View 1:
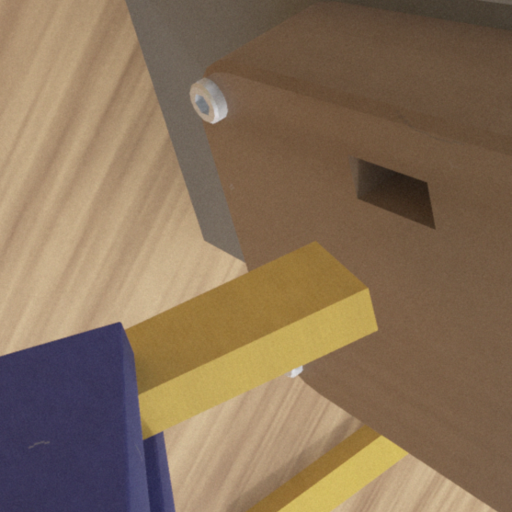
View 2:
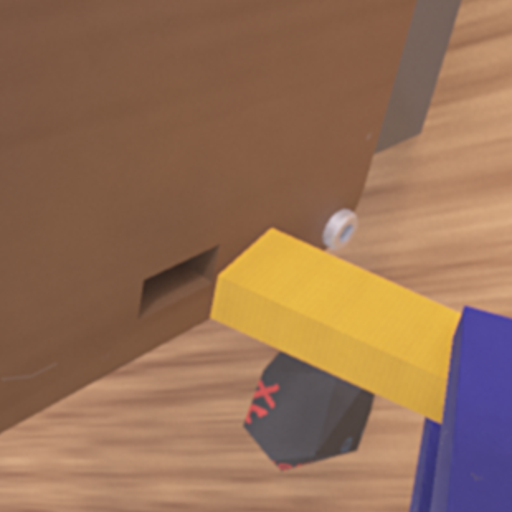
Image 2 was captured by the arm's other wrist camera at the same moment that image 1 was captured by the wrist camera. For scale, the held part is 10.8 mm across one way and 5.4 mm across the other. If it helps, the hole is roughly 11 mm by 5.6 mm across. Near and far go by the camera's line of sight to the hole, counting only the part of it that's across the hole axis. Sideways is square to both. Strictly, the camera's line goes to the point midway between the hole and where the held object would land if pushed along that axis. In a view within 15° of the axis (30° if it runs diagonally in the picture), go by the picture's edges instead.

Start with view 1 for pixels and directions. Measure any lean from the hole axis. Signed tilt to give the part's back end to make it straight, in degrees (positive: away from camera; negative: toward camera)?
-10°

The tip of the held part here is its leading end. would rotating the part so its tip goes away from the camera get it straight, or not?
yes

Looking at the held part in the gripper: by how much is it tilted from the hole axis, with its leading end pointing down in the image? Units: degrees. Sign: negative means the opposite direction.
8

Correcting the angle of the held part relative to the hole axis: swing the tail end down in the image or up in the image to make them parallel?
Down

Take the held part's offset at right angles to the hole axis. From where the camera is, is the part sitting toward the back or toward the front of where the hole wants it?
back

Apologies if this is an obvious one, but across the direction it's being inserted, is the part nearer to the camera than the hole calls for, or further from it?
further

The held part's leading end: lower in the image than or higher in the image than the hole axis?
Lower

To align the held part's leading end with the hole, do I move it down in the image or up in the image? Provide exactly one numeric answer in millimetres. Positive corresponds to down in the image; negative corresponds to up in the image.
-5.3
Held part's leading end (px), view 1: [345, 283]
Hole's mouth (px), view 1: [390, 191]
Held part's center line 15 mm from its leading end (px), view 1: [213, 345]
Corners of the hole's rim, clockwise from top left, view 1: [347, 154], [427, 182], [435, 229], [357, 198]
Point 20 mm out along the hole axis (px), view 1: [234, 292]
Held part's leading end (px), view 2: [241, 271]
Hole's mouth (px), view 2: [179, 281]
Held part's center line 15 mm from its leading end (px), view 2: [372, 331]
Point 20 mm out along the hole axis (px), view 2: [321, 379]
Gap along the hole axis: 7.9 mm
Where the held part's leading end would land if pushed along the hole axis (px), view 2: [185, 233]
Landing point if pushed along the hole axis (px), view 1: [403, 245]

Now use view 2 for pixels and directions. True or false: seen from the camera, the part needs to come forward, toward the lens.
False

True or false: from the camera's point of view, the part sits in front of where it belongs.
True
